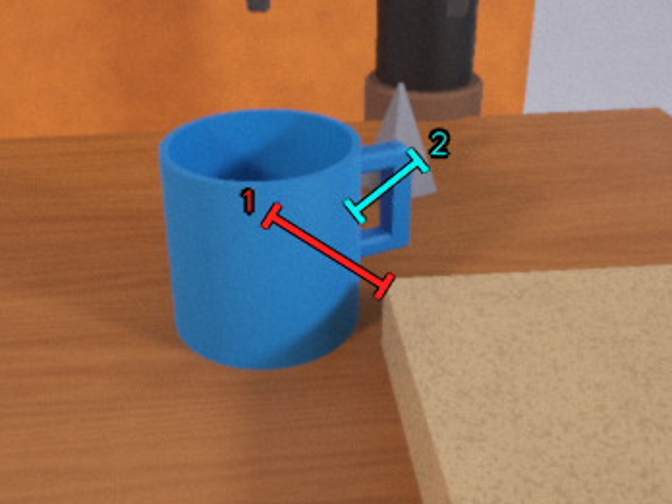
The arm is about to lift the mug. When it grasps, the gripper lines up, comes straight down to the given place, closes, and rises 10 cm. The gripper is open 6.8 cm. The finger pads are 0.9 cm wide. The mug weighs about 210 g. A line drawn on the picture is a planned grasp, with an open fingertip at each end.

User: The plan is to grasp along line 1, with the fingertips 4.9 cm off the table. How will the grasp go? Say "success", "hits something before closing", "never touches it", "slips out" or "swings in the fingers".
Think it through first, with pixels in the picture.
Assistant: Open fingertips: (271, 215) and (384, 286)
Way in: clear.
The fingers overlap it by 3.2 cm from their tips.
Width at the pads: 0.4 cm
Once gripped, the pads press on it head-on.
Weight: about 210 g
Center of mass: (277, 241), 3.7 cm horizontally from the middle of where it's gripped
The pads can hold that.
Answer: success
